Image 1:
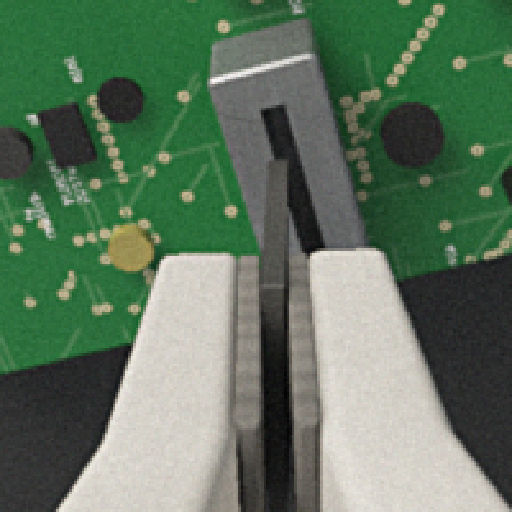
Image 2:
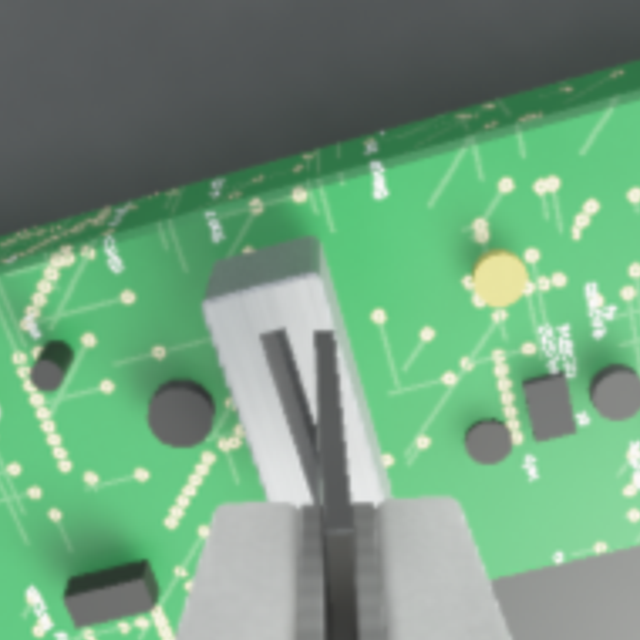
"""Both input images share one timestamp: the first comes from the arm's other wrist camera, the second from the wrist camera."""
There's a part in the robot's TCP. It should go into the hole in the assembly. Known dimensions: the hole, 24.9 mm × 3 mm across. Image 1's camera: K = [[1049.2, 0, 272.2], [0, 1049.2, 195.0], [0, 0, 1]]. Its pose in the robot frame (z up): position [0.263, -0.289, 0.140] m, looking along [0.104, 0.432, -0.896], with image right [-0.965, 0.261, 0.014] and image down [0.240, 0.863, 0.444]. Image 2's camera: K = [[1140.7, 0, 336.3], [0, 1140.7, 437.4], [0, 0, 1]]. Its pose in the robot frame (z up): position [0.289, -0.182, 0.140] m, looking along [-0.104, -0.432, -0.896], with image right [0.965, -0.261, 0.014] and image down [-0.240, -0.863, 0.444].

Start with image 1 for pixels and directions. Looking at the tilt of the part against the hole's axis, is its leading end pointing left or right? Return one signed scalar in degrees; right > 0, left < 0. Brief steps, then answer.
Leading end at x=280, y=260
30 mm back along its center line: x=276, y=400
If it were straight, that would be at x=287, y=430
The difference has a component of 9.1 px left
At about 11.45 px/mm, that's 9.1 / 11.45 = 0.8 mm
Its rear end leans asin(0.8 / 30) = 2° that way, so its leading end points right
So: 2
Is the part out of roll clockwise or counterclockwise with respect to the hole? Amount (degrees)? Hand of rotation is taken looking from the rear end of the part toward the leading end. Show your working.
Across its leading end, its midline runs from x=271, y=260 to x=289, y=259
Matched to the hole, that would run from x=271, y=262 to x=289, y=257
So it's rolled about 14° clockwise
So: clockwise, 14 degrees
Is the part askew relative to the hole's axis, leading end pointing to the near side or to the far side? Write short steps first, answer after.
If it were straight, the part would be seen about 30° from end-on
It's seen about 24° from end-on
Its rear end leans 30 - 24 = 6° to the near side, so its leading end points to the far side
So: far side
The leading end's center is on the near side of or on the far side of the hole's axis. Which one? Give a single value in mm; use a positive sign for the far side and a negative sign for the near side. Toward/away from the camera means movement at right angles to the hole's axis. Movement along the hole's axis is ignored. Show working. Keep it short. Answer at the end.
Image 1: leading end at x=280, y=260, hole at x=299, y=201
Image 2: leading end at x=327, y=435, hole at x=304, y=434
Let g be the gap along the axis, d the offset away from image 1's camera, and s the offset to the right in image 1
s ≈ -2.6 mm
In image 1 it looks 6.5 mm out along the axis: 0.45 g + 0.89 d + 0.02 s = 6.5
In image 2 it looks 0.1 mm out along the axis: 0.44 g - 0.89 d + 0.09 s = 0.1
Solving: g = 7.7 mm, d = 3.4 mm
So: 3.4
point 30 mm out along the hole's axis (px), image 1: x=311, y=345
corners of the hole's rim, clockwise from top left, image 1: x=259, y=109, x=284, y=103, x=336, y=284, x=313, y=290
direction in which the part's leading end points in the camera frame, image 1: [0.02, -0.35, 0.94]
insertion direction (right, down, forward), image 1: [-0.01, -0.44, 0.90]
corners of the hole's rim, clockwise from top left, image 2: x=258, y=334, x=285, y=327, x=347, y=526, x=322, y=532
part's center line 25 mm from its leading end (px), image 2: x=339, y=596
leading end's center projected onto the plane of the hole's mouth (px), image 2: x=326, y=403
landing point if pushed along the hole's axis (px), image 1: x=279, y=228
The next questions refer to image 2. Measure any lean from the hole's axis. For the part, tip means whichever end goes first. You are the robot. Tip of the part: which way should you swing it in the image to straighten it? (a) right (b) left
a
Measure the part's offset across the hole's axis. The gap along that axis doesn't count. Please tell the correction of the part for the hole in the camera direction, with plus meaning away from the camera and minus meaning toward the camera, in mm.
+3.7 mm
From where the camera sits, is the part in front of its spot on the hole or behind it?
in front
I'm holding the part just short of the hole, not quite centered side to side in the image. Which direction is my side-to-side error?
Rightward.
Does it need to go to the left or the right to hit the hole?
left
